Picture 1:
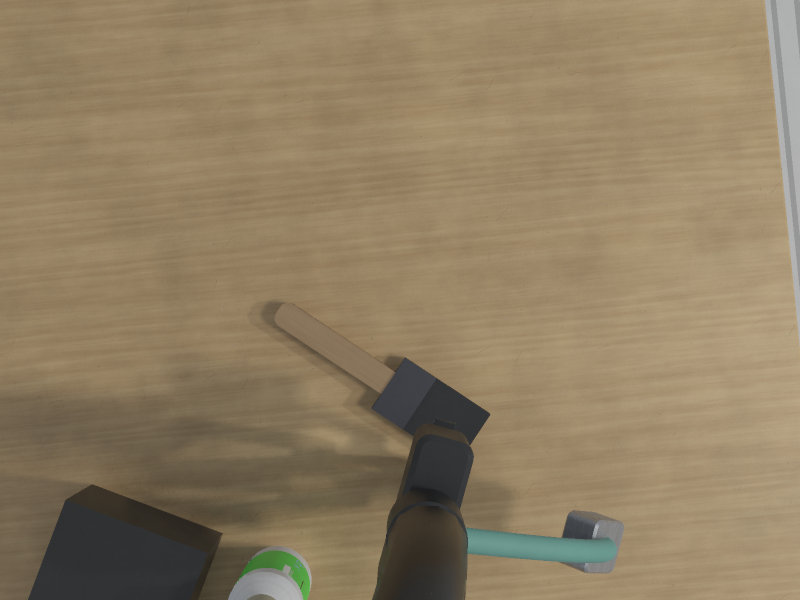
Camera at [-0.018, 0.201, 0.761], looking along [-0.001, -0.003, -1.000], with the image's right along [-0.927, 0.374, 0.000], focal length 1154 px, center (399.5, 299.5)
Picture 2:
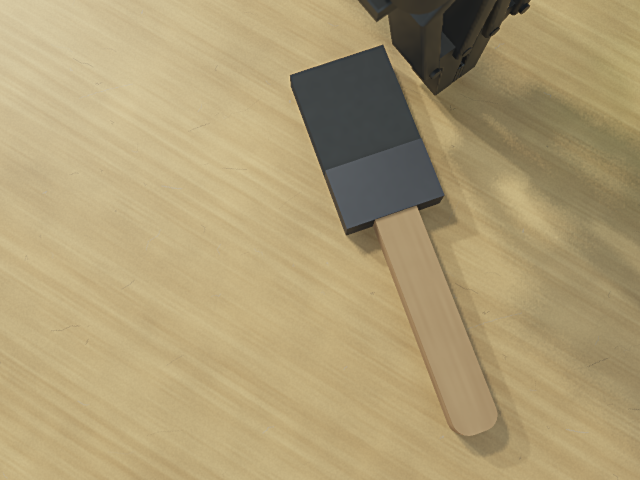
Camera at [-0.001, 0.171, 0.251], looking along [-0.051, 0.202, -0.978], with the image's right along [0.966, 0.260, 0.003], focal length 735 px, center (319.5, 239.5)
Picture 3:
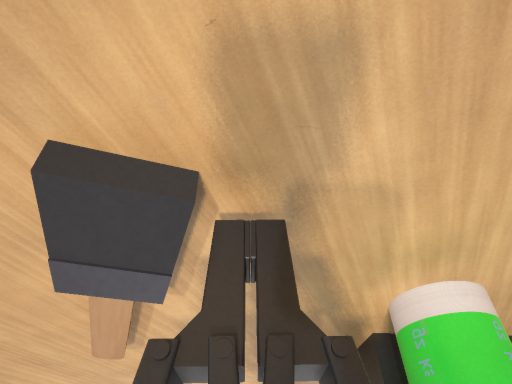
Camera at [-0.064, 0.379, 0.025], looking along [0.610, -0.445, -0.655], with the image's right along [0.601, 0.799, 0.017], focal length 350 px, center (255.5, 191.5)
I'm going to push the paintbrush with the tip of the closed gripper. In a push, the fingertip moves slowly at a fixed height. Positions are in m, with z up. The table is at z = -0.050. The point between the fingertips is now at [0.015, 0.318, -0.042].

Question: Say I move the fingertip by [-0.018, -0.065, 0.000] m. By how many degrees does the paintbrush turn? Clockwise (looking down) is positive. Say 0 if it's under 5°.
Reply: -22

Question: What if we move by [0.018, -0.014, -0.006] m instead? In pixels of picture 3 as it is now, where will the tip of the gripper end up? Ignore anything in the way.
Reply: [250, 254]
